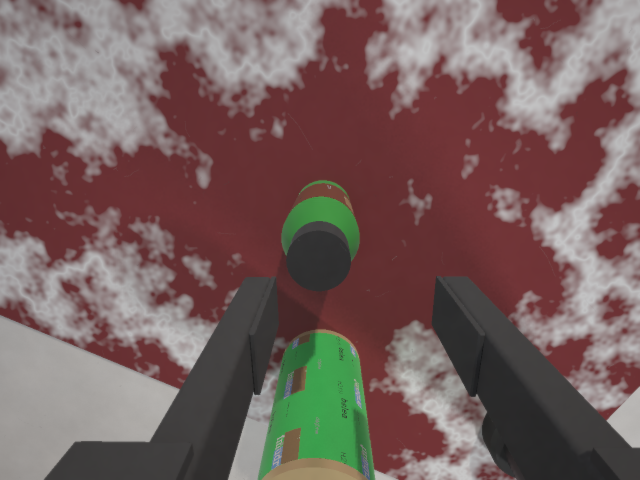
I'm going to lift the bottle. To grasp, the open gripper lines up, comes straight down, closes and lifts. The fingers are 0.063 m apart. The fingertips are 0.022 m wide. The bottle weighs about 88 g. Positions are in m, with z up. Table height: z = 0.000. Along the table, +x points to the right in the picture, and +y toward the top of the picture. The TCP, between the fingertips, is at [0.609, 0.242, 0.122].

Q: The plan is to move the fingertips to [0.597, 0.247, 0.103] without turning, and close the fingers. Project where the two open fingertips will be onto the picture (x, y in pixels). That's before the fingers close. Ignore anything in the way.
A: [256, 270] and [394, 270]

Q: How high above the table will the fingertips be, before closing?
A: 0.103 m

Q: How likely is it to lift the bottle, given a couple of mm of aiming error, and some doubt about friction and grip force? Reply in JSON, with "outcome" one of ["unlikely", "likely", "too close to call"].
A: {"outcome": "likely"}
